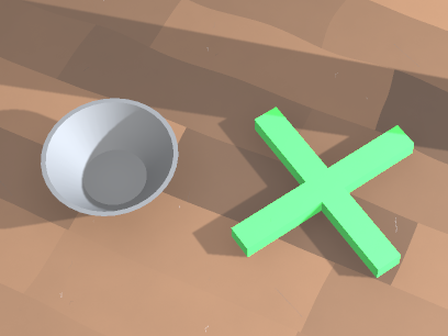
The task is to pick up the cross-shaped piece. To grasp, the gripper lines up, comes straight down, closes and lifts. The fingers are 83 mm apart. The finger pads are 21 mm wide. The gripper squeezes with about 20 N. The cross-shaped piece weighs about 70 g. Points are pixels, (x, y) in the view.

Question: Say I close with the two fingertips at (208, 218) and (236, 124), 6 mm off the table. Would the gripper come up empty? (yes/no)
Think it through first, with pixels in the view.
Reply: Way in: clear.
Between the pads: nothing. They close 6 mm to the side of it.
Answer: yes
